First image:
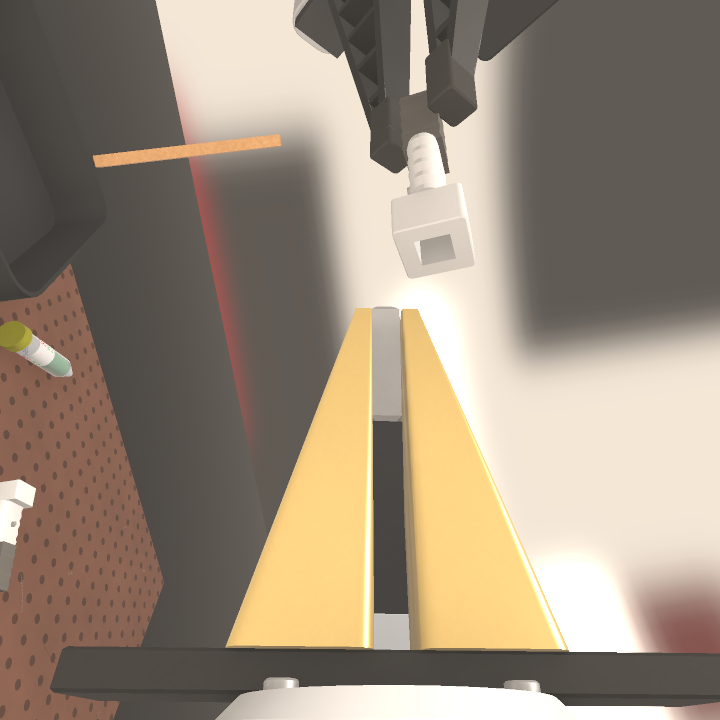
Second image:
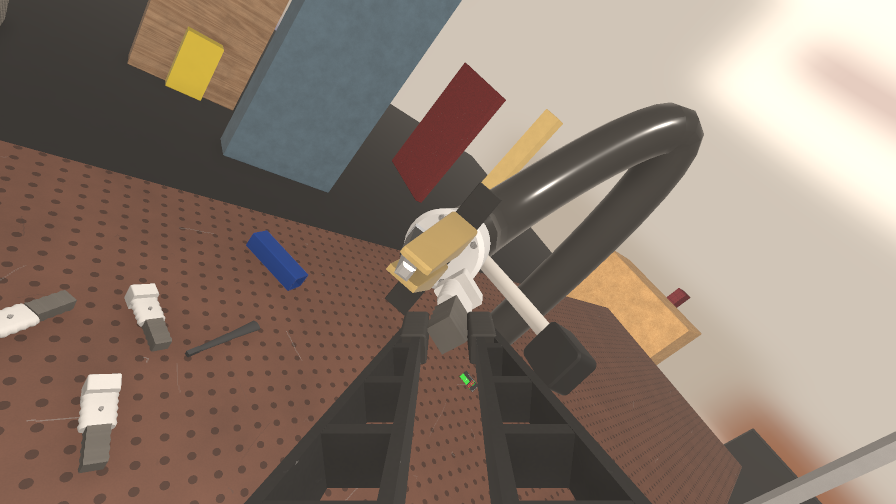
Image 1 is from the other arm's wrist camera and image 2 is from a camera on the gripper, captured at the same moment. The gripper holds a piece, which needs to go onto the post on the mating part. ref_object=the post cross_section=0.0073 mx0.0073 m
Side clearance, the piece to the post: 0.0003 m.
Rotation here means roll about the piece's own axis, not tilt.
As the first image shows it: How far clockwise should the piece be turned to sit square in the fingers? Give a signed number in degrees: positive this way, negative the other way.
-32
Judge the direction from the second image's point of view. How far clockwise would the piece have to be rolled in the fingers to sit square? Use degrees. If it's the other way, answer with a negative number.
+32
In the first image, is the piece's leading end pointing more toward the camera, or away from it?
Toward
